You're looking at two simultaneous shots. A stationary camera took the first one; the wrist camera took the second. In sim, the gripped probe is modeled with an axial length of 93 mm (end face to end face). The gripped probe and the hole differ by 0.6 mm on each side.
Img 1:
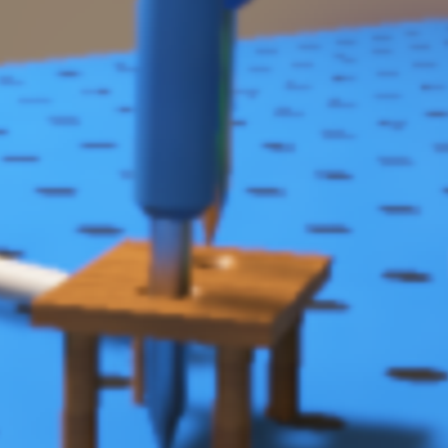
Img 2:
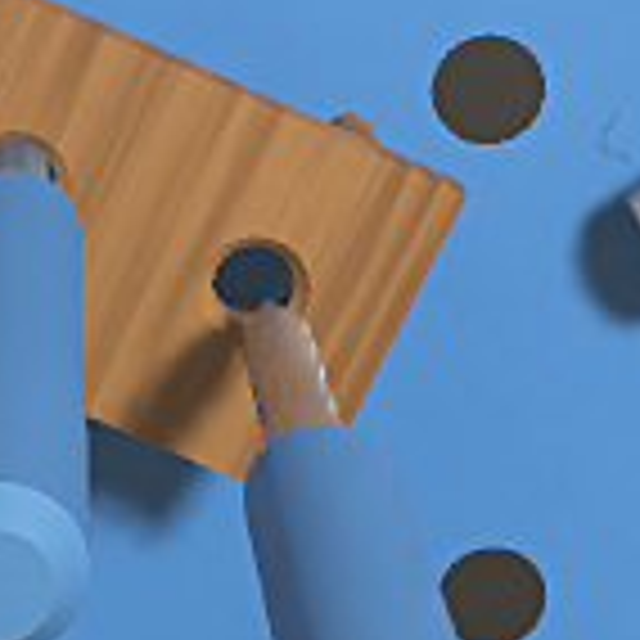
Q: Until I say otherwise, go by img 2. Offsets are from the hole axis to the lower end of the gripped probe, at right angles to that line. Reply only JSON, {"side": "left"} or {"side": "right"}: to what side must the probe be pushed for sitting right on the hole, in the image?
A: {"side": "left"}
